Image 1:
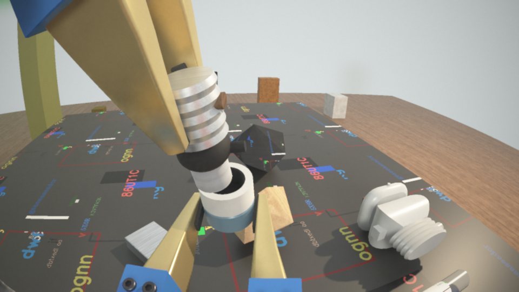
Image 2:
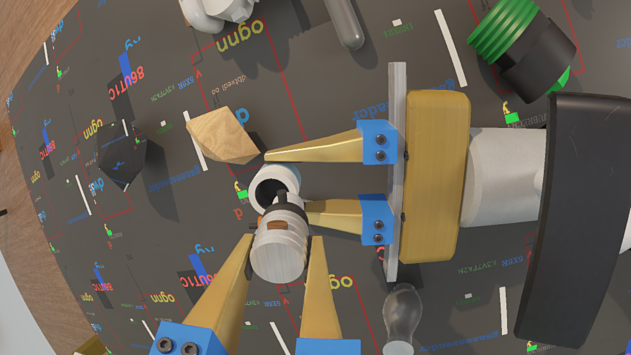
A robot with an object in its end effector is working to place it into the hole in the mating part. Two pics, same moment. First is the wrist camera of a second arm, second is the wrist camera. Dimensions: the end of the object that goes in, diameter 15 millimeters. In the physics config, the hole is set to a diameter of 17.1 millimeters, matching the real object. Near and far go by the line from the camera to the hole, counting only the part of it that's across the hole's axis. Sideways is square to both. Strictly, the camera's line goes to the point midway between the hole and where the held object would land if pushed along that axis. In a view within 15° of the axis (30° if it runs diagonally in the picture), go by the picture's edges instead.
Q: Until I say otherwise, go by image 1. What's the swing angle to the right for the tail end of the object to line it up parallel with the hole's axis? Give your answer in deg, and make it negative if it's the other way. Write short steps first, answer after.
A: Leading end at x=214, y=180
30 mm back along its center line: x=193, y=115
If it were straight, that would be at x=201, y=113
The difference has a component of 8.3 px to the left
At about 2.97 px/mm, that's 8.3 / 2.97 = 2.8 mm
Its tail end leans asin(2.8 / 30) = 5° that way, so its leading end points to the right
Final answer: 5
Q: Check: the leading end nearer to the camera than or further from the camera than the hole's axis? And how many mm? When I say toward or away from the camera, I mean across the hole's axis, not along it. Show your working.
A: Image 1: leading end at x=214, y=180, hole at x=224, y=179
Image 2: leading end at x=288, y=205, hole at x=272, y=195
Let g be the gap along the axis, d the offset away from image 1's camera, and s the offset to the right in image 1
s ≈ -4.4 mm
In image 1 it looks 0.6 mm out along the axis: 0.75 g + 0.66 d + 0.02 s = 0.6
In image 2 it looks 9.0 mm across the axis (right is positive): -0.71 d - 0.7 s = 9.0
Solving: g = 8.3 mm, d = -8.3 mm
Final answer: nearer, 8.3 mm
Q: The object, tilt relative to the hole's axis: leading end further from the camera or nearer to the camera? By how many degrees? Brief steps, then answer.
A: Leading end at x=214, y=180
30 mm back along its center line: x=193, y=115
If it were straight, that would be at x=201, y=113
The difference has a component of 0.1 px nearer to the camera
At about 1.34 px/mm, that's 0.1 / 1.34 = 0.1 mm
Its tail end leans asin(0.1 / 30) = 0° that way
Final answer: 0°
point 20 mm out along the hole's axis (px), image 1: x=218, y=142
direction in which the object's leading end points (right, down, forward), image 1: [0.14, 0.80, 0.59]
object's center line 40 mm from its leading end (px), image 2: x=278, y=257
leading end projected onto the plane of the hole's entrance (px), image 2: x=290, y=198
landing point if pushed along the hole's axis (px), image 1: x=217, y=194
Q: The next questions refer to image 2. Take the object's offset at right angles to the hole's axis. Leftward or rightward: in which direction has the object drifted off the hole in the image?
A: Rightward
